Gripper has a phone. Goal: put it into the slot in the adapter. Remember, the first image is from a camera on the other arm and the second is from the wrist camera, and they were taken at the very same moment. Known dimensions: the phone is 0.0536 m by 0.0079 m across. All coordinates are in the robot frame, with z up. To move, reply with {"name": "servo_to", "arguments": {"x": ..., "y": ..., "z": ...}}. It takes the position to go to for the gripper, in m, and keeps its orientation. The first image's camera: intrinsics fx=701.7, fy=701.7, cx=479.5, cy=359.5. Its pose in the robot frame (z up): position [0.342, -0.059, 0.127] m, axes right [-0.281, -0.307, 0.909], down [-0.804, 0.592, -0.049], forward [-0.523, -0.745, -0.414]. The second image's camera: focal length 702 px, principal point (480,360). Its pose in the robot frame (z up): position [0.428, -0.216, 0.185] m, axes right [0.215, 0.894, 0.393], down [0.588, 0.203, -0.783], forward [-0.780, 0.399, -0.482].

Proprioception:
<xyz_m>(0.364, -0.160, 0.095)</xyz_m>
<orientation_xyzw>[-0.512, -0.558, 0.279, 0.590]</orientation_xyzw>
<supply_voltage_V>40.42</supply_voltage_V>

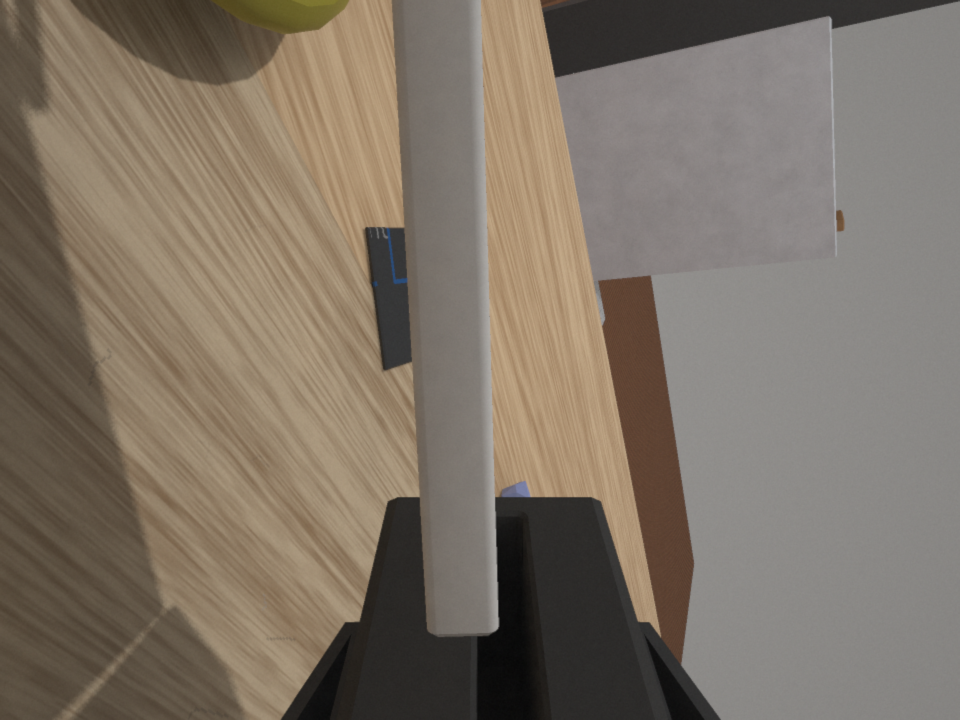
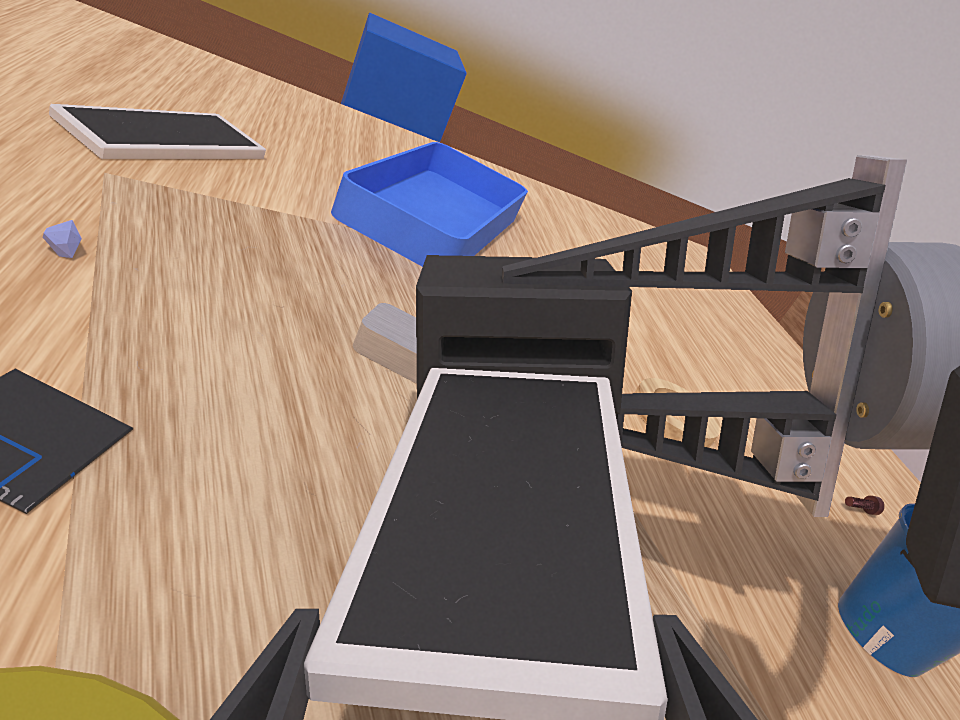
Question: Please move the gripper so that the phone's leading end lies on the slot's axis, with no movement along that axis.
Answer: {"name": "servo_to", "arguments": {"x": 0.363, "y": -0.159, "z": 0.101}}
